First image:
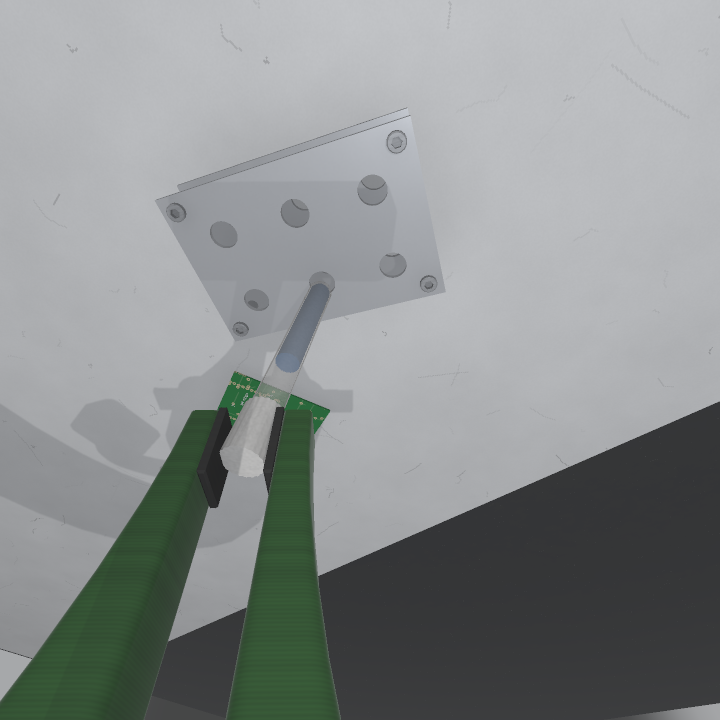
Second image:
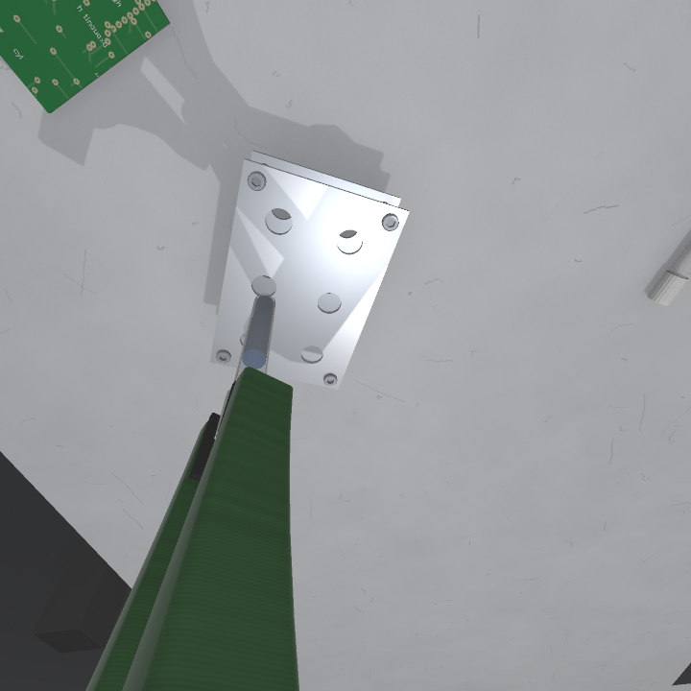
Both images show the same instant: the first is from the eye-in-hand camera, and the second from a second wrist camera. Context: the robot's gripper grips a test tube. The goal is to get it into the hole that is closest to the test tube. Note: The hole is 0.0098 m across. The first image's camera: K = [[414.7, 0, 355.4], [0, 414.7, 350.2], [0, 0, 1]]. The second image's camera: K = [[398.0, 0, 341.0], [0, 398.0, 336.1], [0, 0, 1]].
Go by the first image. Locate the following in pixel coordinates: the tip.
[321, 290]
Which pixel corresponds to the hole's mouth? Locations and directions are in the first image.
[322, 283]
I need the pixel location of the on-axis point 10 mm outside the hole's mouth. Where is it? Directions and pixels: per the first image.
[318, 296]
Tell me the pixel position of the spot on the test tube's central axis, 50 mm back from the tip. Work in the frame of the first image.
[278, 382]
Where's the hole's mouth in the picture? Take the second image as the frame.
[264, 286]
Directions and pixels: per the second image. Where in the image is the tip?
[265, 302]
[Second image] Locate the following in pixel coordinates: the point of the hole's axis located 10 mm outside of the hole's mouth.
[260, 298]
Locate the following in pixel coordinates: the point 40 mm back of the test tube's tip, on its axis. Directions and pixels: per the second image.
[254, 355]
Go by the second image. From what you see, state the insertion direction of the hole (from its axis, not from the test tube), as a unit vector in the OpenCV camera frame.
[-0.04, -0.55, 0.84]
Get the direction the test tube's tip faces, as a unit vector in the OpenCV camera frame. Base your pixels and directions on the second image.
[-0.09, -0.47, 0.88]
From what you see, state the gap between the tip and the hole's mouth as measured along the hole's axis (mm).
9.5 mm
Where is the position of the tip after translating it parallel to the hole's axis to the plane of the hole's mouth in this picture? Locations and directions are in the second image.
[267, 290]
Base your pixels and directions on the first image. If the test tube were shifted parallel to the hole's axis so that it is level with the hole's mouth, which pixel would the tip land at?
[324, 278]
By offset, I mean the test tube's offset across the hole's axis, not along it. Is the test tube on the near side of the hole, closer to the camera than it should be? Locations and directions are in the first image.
Yes
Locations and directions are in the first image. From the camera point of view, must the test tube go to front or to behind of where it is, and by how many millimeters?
To behind, 2.4 mm
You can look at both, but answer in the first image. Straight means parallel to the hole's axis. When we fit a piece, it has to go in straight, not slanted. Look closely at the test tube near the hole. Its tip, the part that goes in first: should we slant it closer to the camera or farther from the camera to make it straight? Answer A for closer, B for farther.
B
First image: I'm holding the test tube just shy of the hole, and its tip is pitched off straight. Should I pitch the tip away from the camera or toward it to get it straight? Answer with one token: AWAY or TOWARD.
AWAY
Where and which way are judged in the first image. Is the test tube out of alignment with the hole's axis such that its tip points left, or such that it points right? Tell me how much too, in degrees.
right, 5 degrees
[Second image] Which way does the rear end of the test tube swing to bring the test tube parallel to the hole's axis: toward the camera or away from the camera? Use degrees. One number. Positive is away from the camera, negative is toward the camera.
6
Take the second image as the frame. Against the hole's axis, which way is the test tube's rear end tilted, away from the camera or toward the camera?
toward
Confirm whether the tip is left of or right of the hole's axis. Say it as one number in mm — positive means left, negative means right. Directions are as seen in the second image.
-1.9
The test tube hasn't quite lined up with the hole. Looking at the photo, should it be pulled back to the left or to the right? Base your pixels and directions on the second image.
It should be pulled back to the left.
